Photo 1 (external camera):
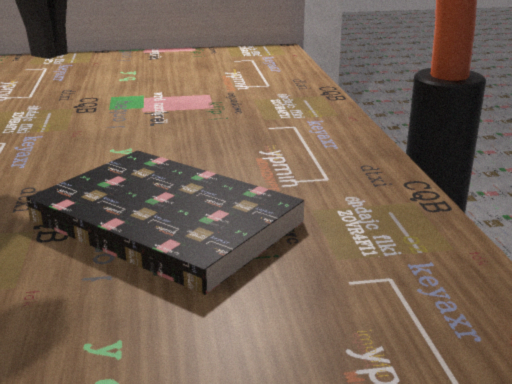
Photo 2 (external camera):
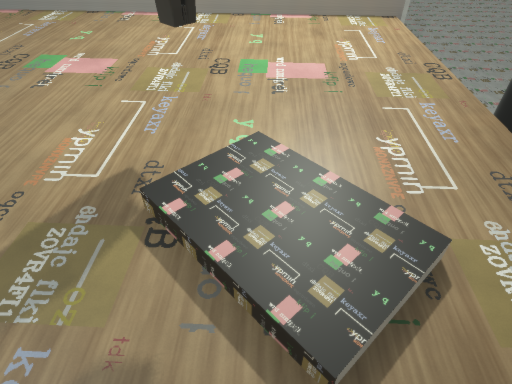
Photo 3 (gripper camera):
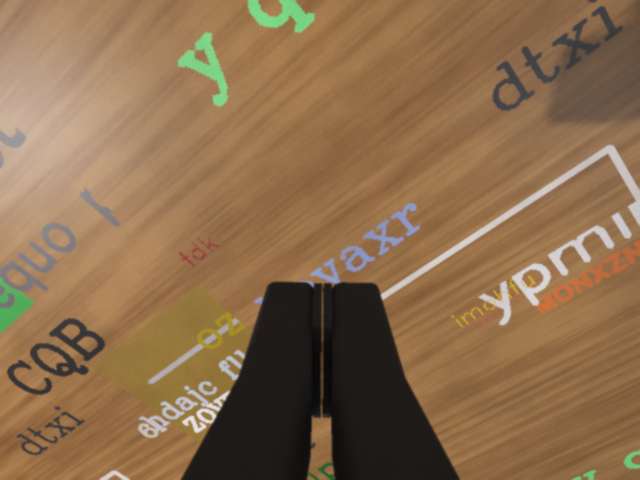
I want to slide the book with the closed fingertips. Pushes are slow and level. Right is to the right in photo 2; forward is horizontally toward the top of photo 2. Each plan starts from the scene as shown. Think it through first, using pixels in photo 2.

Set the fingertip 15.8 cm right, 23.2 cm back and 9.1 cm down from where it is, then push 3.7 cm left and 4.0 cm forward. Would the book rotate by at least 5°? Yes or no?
Center of mass: (282, 221)
Path: (425, 330) to (341, 268)
Looking along the push, its line passes 0.2 cm left of the center of mass.
That leaves almost no lever to turn it.
Answer: No

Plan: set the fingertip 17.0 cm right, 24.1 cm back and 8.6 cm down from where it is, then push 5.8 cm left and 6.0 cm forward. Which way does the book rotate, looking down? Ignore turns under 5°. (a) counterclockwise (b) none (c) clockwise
Center of mass: (282, 221)
Path: (460, 344) to (325, 249)
Looking along the push, its line passes 0.2 cm left of the center of mass.
That leaves almost no lever to turn it.
Answer: b

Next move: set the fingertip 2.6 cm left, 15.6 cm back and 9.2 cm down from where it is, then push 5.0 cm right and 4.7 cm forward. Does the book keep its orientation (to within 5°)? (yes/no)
Center of mass: (282, 221)
Path: (122, 225) to (201, 183)
Looking along the push, its line passes 7.4 cm left of the center of mass.
Pushing on the left turns it clockwise.
Answer: no

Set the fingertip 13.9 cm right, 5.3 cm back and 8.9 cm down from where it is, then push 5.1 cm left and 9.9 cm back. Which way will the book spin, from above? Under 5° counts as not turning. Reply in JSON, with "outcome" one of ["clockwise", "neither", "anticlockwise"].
Center of mass: (282, 221)
Path: (332, 142) to (283, 219)
The line of the push goes through the center of mass.
That leaves almost no lever to turn it.
Answer: {"outcome": "neither"}

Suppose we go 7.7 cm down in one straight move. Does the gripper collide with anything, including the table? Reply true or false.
Path of the gripper's tip: (178, 22) to (189, 103)
Height above the table: 10.2 cm to 2.5 cm
Nothing is in the way.
Answer: false

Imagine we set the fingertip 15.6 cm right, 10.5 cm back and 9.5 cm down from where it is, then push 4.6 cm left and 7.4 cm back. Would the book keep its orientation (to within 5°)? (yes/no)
Center of mass: (282, 221)
Path: (362, 183) to (319, 255)
Looking along the push, its line passes 3.4 cm left of the center of mass.
Pushing on the left turns it clockwise.
Answer: no

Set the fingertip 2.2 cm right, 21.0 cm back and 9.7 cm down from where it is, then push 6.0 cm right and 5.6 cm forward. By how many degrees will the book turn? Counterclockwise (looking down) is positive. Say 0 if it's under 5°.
Center of mass: (282, 221)
Path: (177, 299) to (275, 229)
Looking along the push, its line passes 0.2 cm left of the center of mass.
That leaves almost no lever to turn it.
Answer: 0
